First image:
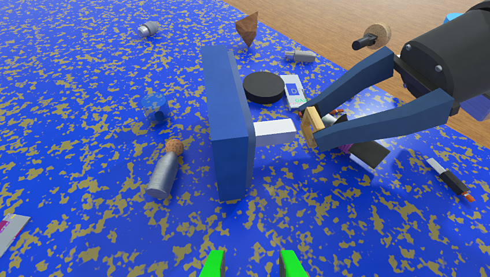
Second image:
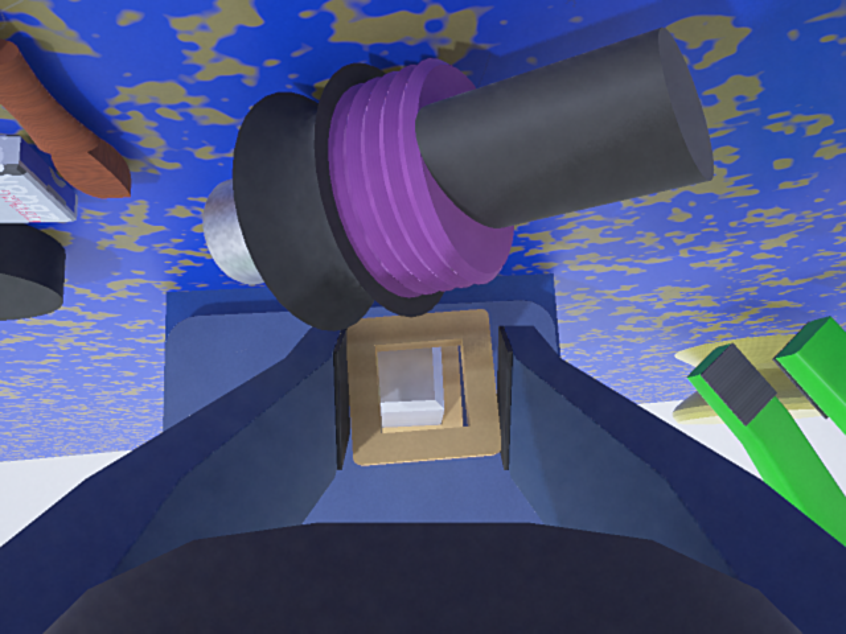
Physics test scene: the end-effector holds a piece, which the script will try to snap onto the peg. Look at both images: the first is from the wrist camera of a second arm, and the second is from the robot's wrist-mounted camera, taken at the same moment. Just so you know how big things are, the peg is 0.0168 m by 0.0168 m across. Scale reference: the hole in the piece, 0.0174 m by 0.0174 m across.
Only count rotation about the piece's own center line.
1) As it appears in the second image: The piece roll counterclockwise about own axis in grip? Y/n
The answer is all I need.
yes

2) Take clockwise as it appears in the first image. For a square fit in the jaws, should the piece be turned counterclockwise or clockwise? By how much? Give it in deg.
counterclockwise, 5 deg

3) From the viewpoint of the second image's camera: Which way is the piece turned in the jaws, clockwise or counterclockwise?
counterclockwise
